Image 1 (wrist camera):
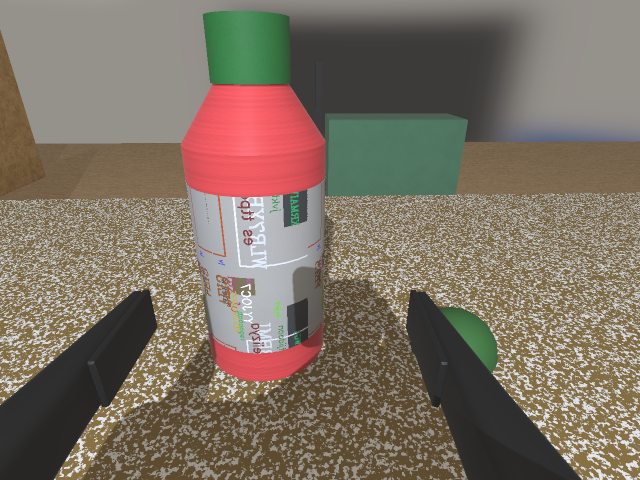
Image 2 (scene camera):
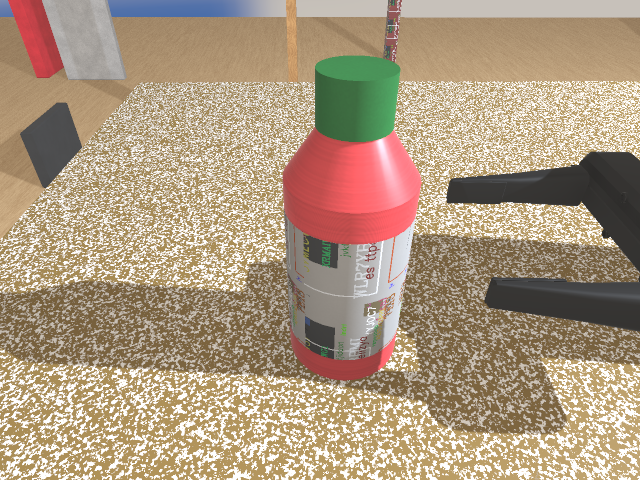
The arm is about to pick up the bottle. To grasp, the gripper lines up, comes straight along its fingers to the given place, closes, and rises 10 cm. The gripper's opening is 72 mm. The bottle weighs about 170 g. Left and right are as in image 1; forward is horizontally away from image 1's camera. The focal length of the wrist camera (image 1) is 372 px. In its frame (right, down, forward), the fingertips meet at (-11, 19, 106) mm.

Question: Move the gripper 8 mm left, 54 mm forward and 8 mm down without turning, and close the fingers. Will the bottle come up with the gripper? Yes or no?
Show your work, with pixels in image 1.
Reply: Open fingertips: (189, 249) and (359, 249)
Their height above the table: 48 mm
Way in: clear.
The fingers overlap it by 26 mm from their tips.
Width at the pads: 52 mm
Once gripped, the pads press on it about 5° from head-on.
Weight: about 170 g
Center of mass: (260, 231)
The pads can hold that.
Answer: Yes
